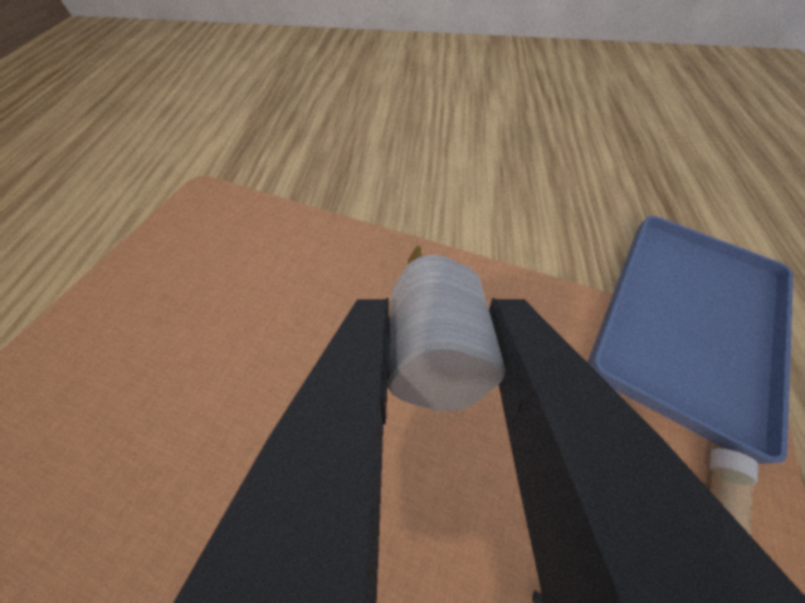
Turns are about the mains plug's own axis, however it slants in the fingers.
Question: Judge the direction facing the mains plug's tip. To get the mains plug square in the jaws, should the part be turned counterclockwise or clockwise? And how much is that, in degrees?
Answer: 27 degrees clockwise
